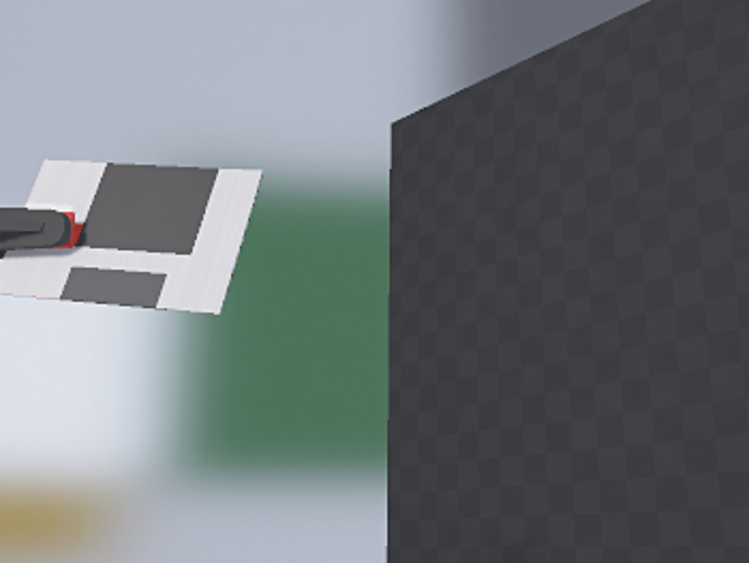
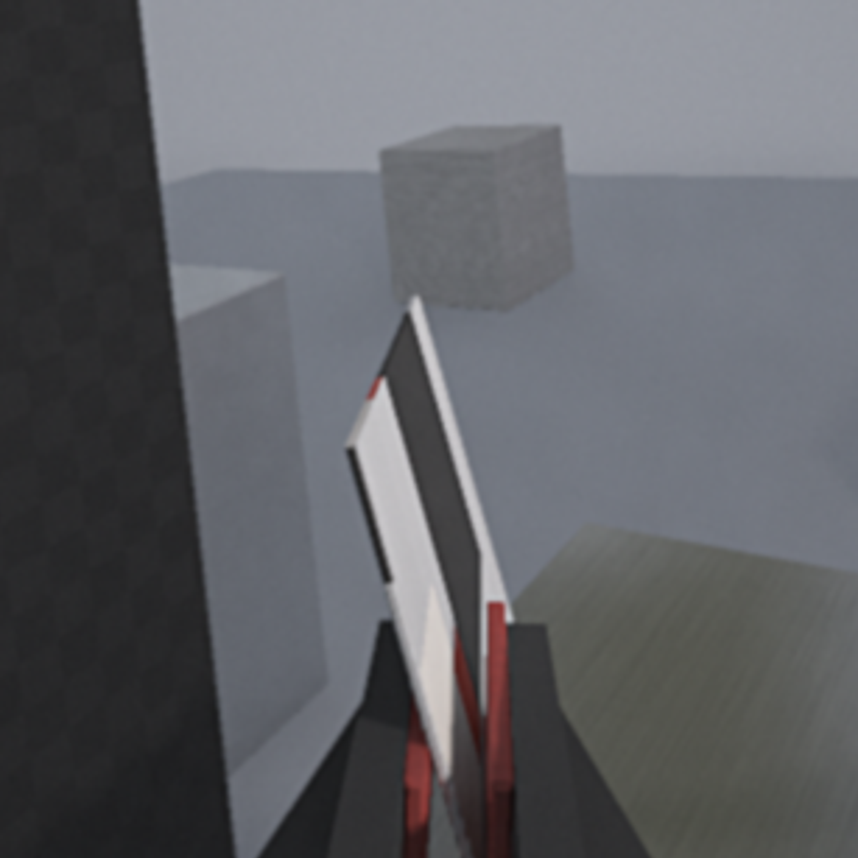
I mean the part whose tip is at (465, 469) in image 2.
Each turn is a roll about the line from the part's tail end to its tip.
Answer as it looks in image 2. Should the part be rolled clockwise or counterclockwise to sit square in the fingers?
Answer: Clockwise
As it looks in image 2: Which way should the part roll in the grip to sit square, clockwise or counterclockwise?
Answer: Clockwise
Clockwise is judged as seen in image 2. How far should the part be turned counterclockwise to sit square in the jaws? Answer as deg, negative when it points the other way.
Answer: -18
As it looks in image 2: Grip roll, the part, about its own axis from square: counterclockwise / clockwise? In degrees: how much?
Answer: Counterclockwise, 18°
